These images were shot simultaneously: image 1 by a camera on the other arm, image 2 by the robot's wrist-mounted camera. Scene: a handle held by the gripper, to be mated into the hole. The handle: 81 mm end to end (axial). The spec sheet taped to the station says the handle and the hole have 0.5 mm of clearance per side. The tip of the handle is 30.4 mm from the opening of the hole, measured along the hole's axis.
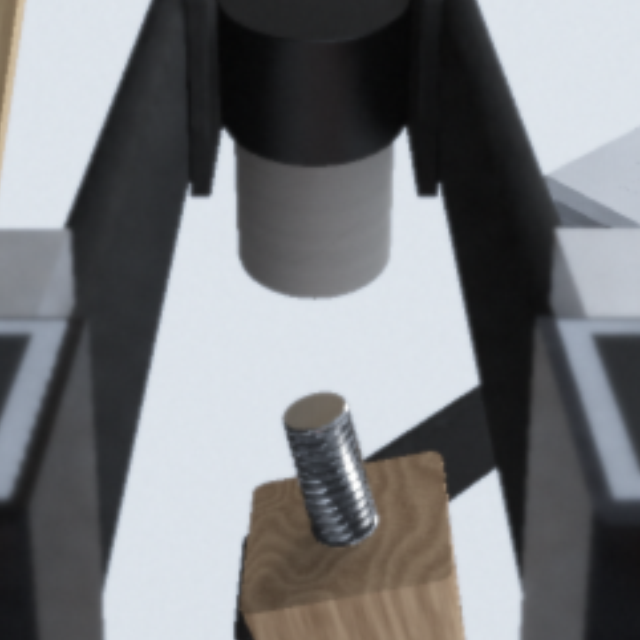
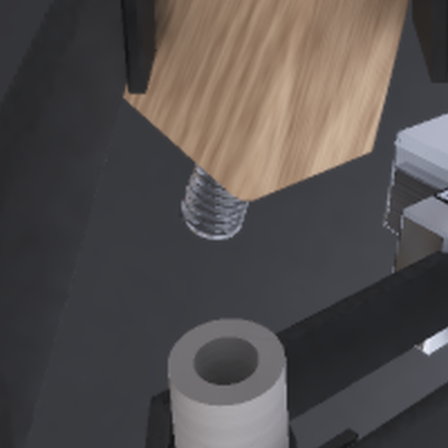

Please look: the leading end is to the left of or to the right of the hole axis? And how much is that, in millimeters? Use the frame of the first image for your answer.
0.0 mm

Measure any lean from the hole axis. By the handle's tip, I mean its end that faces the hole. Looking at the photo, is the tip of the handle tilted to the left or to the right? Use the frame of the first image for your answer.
To the left.

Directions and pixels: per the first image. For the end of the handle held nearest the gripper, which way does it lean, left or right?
right

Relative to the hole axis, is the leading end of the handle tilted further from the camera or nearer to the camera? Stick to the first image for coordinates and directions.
further

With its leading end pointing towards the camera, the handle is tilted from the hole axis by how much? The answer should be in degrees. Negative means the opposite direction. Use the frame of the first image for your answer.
-13

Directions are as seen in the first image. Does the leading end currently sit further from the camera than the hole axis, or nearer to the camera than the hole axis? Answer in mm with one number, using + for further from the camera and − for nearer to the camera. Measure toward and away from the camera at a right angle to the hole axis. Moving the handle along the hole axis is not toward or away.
1.4

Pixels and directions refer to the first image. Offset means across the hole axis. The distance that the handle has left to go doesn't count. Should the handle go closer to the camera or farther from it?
Closer
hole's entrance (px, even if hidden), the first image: (314, 247)
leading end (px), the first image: (314, 410)
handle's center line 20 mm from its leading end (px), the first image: (346, 528)
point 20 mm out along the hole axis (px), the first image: (314, 362)
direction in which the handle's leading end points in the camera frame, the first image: [-0.23, -0.93, -0.29]
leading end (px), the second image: (209, 219)
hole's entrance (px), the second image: (226, 360)
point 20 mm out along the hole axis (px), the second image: (219, 267)
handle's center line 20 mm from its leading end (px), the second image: (245, 116)
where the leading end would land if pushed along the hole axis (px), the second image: (220, 365)
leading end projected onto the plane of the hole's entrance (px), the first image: (314, 240)

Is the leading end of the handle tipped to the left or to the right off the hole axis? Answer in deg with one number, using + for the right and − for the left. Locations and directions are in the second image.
-19
